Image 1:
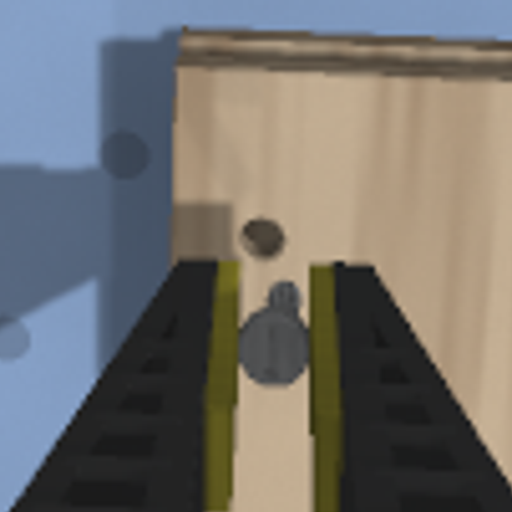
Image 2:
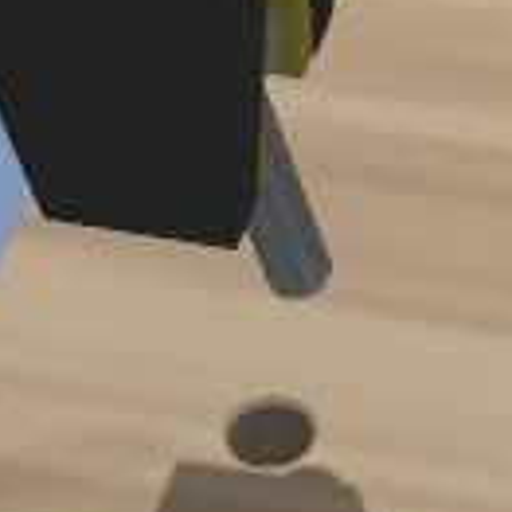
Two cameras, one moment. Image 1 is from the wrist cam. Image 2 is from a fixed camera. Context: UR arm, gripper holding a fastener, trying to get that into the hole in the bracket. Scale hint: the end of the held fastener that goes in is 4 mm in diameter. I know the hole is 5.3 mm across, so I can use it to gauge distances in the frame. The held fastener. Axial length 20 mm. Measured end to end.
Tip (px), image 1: [284, 296]
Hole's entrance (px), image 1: [260, 240]
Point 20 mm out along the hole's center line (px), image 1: [258, 319]
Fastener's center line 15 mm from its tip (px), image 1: [276, 336]
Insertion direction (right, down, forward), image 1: [0.08, -0.24, 0.97]
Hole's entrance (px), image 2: [269, 431]
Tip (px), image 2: [301, 277]
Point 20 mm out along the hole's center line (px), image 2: [237, 179]
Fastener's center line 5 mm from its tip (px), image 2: [277, 215]
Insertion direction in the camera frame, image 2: [0.01, 0.57, 0.82]
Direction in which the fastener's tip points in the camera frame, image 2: [0.21, 0.54, 0.81]
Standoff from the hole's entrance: 10.3 mm
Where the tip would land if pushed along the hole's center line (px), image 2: [315, 402]
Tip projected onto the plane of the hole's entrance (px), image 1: [284, 256]
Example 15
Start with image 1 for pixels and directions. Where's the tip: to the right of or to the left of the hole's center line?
Right
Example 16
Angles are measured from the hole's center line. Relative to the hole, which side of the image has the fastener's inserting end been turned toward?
Right
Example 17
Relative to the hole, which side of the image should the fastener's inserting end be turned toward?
Left
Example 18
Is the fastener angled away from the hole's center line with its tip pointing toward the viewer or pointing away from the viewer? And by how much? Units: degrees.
11 deg away
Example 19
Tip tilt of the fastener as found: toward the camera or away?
As found, the tip is tilted 11° away from the camera.
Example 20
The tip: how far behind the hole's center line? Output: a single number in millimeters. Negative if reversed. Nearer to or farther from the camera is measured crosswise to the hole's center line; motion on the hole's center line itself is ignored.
2.1
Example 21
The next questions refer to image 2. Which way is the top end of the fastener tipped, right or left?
It's tipped left.
